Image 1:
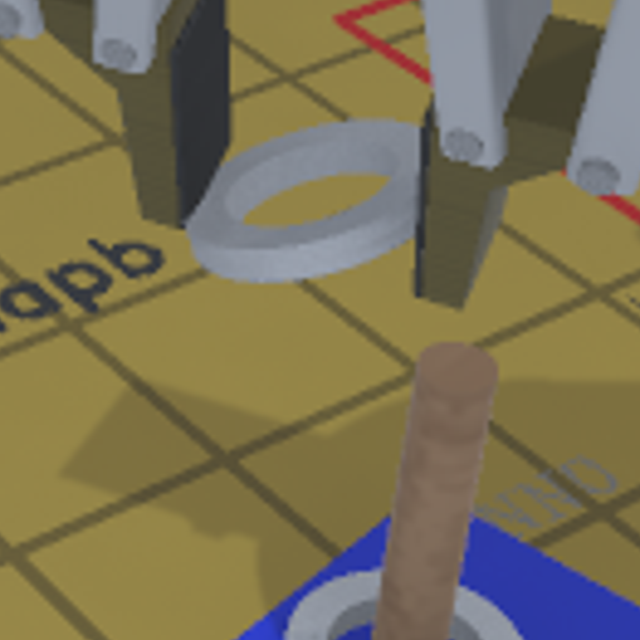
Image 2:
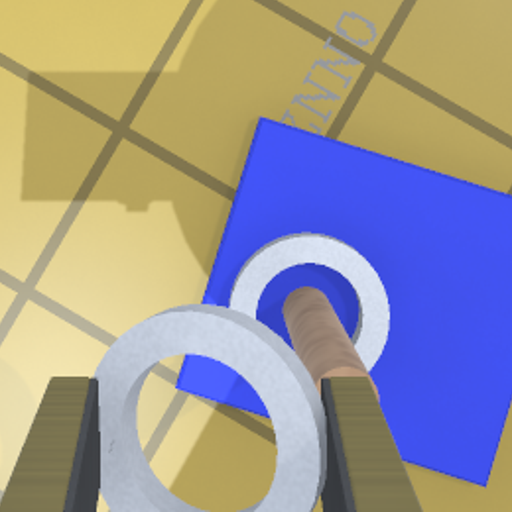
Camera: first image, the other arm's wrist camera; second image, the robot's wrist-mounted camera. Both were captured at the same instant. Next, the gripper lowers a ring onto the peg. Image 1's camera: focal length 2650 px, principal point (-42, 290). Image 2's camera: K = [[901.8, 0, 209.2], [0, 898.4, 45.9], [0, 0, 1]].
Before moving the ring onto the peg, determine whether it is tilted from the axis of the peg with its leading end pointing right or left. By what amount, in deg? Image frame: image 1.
right, 21.3 deg
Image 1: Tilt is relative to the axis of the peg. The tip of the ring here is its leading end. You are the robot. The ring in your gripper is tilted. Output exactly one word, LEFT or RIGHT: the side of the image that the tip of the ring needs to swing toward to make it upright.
LEFT
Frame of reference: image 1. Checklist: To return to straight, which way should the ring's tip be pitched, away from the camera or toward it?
The tip should be pitched 5.7° away from the camera.
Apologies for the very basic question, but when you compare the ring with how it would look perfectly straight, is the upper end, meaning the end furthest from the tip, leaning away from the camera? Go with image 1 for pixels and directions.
Yes
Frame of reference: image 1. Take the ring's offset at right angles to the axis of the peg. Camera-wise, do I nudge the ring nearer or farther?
nearer
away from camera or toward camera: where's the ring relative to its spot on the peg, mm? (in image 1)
away from camera, 6.3 mm
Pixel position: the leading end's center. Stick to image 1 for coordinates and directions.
(320, 215)
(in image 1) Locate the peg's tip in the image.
(457, 366)
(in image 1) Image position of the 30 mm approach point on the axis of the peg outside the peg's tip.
(492, 169)
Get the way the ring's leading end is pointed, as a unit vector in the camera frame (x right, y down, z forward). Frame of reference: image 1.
[0.31, 0.85, 0.42]
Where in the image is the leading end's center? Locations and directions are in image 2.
(209, 427)
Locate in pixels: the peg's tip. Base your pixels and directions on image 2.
(345, 400)
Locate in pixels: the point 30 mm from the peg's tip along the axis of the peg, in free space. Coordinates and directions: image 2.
(383, 488)
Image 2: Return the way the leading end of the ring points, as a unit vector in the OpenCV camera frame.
[0.37, 0.05, 0.93]
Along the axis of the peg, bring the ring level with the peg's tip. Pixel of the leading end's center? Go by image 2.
(209, 389)
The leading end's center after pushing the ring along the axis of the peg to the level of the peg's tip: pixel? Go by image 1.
(307, 313)
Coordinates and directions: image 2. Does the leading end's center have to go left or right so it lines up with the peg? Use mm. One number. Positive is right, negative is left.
19.9
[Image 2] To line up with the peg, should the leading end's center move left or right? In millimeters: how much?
right, 19.9 mm
